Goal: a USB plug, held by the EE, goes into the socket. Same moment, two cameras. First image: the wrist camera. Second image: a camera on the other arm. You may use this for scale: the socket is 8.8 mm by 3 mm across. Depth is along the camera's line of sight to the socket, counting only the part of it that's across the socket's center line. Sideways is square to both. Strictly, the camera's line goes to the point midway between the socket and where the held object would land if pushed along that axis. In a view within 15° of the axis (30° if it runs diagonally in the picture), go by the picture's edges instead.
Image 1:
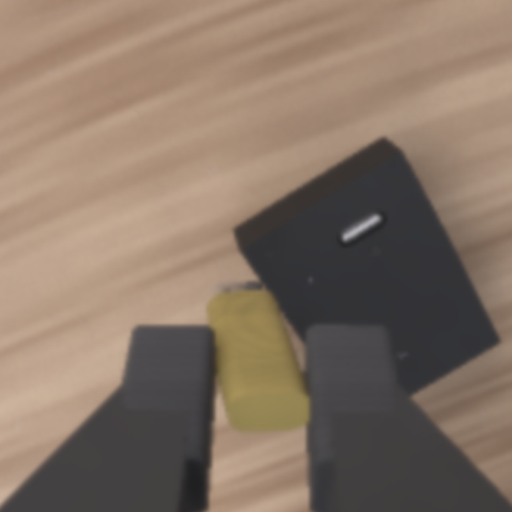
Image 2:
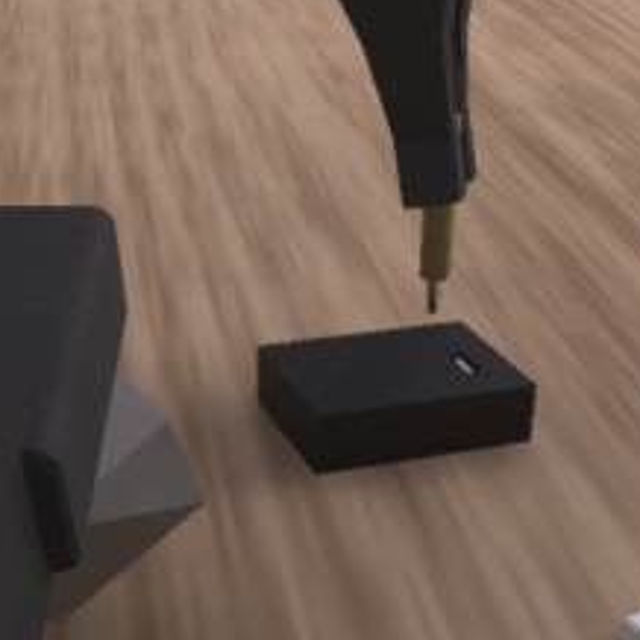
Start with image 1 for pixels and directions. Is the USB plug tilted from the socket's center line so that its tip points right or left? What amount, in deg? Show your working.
Tip at x=236, y=288
30 mm back along its center line: x=261, y=381
If it were straight, that would be at x=261, y=381
The difference has a component of 0.0 px right
At about 7.81 px/mm, that's 0.0 / 7.81 = 0.0 mm
Its rear end leans asin(0.0 / 30) = 0° that way
Answer: 0°
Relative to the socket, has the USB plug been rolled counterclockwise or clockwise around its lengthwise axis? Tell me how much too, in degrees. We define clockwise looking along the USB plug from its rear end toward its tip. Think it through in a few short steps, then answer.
Across its tip, its midline runs from x=211, y=290 to x=262, y=287
Matched to the socket, that would run from x=215, y=302 to x=258, y=275
So it's rolled about 32° clockwise
Answer: Clockwise, 32°
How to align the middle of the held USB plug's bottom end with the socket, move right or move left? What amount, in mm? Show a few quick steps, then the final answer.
Tip at x=236, y=288, socket at x=362, y=229
Gap along the axis ≈ 2.0 mm
Pushed straight in, it lands at x=235, y=284
Its miss has a component of 138.4 px left
Scale that way ≈ 6.17 px/mm
Offset = 138.4 / 6.17 = 22.4 mm
Answer: Right, 22.4 mm
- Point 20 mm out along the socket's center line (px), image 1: x=397, y=276
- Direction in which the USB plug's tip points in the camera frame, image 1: [-0.11, -0.52, 0.85]
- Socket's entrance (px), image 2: x=466, y=363
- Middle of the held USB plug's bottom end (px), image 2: x=432, y=306
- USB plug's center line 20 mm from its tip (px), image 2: x=439, y=208
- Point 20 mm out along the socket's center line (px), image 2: x=474, y=259
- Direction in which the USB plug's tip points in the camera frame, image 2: [-0.04, 0.91, 0.41]
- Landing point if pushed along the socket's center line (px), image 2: x=432, y=316
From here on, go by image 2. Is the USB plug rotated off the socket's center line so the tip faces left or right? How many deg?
0°
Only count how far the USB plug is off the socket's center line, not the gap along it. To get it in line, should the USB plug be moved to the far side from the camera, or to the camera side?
To the camera side, 21.4 mm.
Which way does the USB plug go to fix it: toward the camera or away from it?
Toward the camera, 21.4 mm.
